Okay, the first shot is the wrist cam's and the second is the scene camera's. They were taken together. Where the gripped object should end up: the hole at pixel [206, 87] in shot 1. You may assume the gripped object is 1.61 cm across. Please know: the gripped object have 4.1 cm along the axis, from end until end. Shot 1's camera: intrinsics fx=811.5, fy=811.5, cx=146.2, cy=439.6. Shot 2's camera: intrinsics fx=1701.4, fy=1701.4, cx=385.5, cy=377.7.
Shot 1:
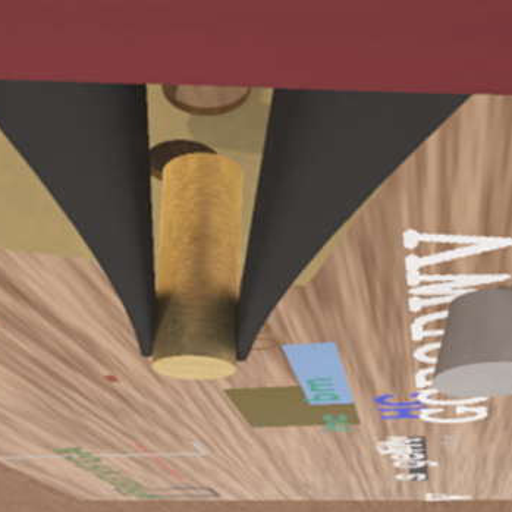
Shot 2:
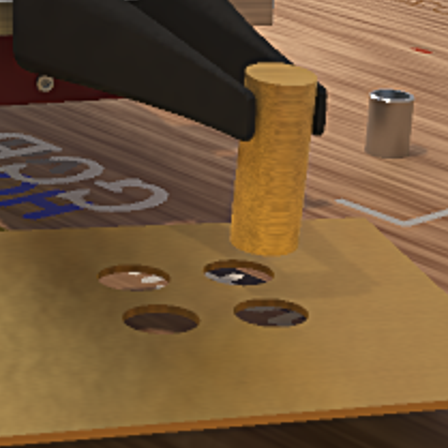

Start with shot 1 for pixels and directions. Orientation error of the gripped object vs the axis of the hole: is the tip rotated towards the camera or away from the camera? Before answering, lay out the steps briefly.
If it were straight, the gripped object would be seen about 57° from end-on
It's seen about 61° from end-on
Its tail end leans 61 - 57 = 4° away from the camera, so its tip points towards the camera
Final answer: towards
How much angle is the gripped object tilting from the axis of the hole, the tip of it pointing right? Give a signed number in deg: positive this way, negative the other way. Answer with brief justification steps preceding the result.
Tip at (202, 174)
30 mm back along its center line: (196, 315)
If it were straight, that would be at (195, 311)
The difference has a component of 0.8 px right
At about 5.16 px/mm, that's 0.8 / 5.16 = 0.2 mm
Its tail end leans asin(0.2 / 30) = 0° that way
Final answer: 0
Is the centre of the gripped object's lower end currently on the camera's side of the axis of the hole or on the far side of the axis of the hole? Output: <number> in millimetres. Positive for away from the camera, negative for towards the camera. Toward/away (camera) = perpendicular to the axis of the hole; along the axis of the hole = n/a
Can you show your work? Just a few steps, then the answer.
Shot 1: tip at (202, 174), hole at (206, 87)
Shot 2: tip at (264, 242), hole at (238, 272)
Let g be the gap along the axis, d the offset away from shot 1's camera, and s the offset to the right in shot 1
s ≈ 0.2 mm
In shot 1 it looks 16.3 mm out along the axis: 0.78 g + 0.62 d = 16.3
In shot 2 it looks 7.5 mm out along the axis: 0.94 g - 0.31 d + 0.17 s = 7.5
Solving: g = 11.7 mm, d = 11.5 mm
Final answer: 11.5
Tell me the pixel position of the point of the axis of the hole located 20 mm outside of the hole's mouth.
(201, 178)
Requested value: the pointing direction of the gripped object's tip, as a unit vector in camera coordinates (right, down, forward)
[0.06, -0.98, 0.19]
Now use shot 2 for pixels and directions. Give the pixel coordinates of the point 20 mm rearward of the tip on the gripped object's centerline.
(272, 161)
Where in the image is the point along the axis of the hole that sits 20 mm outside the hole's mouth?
(243, 193)
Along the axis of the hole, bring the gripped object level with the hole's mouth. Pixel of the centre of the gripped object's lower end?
(261, 288)
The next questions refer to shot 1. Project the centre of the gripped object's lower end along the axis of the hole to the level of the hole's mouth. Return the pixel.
(205, 124)
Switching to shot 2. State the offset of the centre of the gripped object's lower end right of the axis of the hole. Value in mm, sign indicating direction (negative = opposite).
5.6
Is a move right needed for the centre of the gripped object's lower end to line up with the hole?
no
